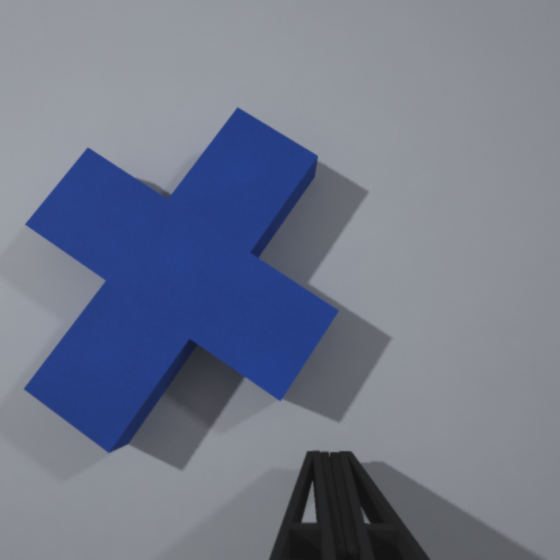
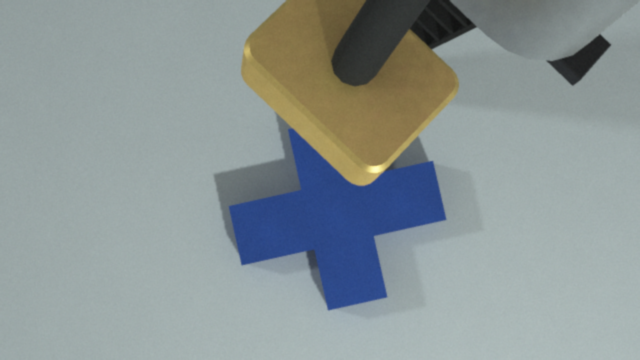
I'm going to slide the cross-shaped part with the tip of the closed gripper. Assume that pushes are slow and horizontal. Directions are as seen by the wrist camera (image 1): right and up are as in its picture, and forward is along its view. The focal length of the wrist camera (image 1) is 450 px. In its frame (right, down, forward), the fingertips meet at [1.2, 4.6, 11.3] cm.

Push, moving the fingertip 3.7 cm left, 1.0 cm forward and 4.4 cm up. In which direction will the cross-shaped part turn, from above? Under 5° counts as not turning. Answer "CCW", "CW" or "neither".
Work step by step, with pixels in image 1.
The push goes from [329, 463] to [190, 288].
In image 1, it goes mostly up.
The center of mass is at [183, 272].
The push's line passes through the center of mass.
Pushing up, through the center of mass, slides it with almost no turn.
Answer: neither

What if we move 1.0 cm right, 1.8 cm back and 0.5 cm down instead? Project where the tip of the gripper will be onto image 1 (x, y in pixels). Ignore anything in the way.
[385, 520]
